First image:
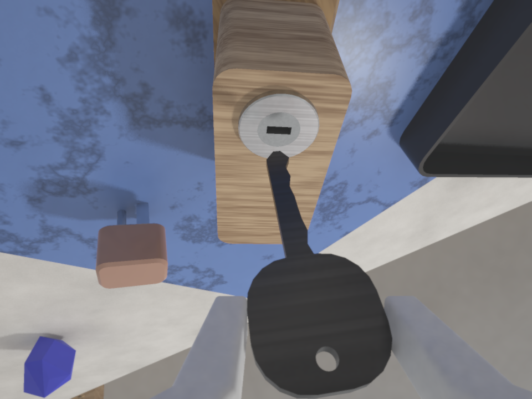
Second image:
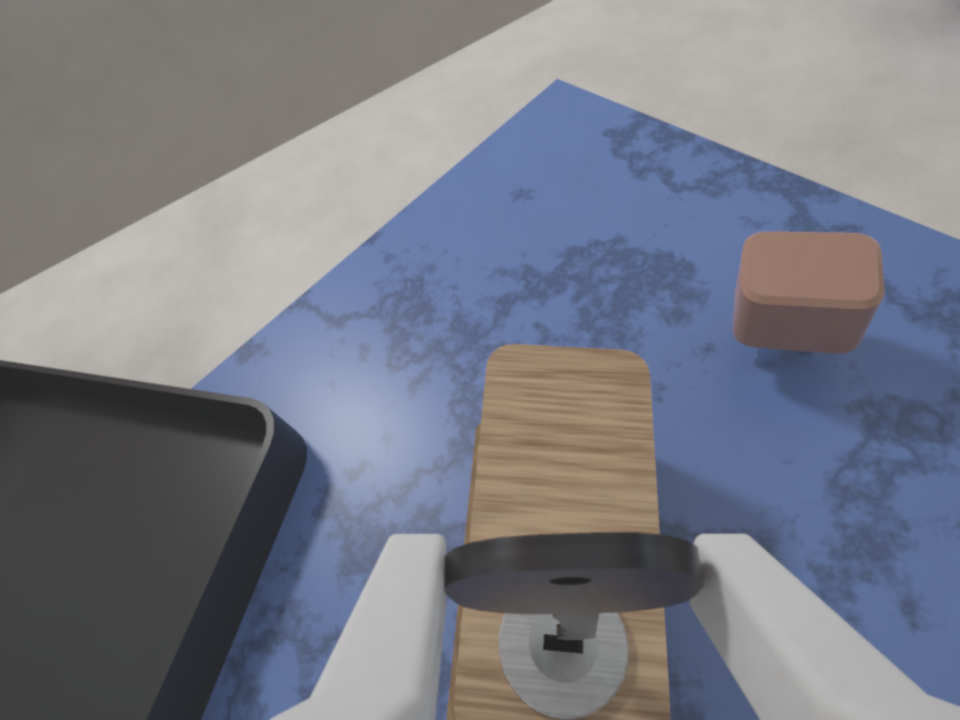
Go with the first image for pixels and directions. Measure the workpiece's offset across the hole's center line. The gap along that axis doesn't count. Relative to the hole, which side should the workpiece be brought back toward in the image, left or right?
Right

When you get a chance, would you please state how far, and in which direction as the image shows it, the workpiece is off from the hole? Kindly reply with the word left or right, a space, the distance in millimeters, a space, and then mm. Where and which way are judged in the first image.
left 1.4 mm

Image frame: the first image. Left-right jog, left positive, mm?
-1.4 mm

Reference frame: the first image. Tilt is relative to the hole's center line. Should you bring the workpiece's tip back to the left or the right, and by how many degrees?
The right, 5.6°

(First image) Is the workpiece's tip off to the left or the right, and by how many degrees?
The left, 5.6°

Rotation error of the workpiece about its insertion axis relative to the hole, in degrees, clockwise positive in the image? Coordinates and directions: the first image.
-5.1
